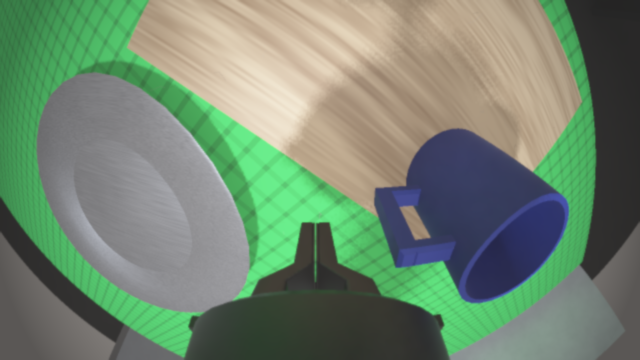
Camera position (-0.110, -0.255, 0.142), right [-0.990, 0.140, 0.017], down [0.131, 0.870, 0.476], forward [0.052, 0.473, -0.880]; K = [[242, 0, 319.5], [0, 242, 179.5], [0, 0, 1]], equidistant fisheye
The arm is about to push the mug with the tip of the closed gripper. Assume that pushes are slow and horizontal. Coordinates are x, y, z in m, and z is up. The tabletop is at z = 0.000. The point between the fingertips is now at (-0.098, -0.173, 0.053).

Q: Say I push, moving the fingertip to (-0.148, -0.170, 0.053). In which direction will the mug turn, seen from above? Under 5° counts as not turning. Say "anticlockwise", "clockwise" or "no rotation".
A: no rotation

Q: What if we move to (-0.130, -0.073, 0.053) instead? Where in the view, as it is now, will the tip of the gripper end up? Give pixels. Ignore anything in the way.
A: (375, 323)
